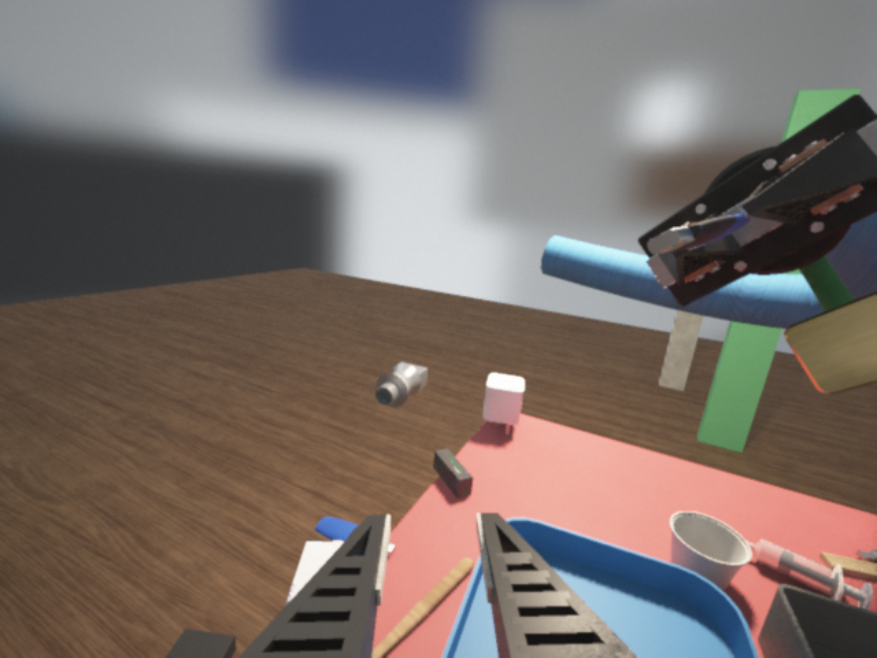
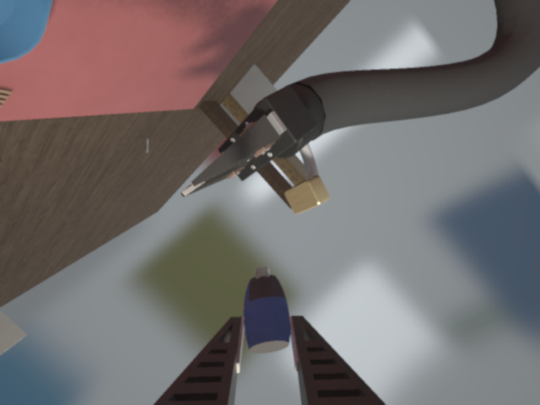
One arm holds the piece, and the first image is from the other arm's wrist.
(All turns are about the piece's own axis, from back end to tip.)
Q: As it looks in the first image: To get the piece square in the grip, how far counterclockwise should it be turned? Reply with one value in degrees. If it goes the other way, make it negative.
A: 7
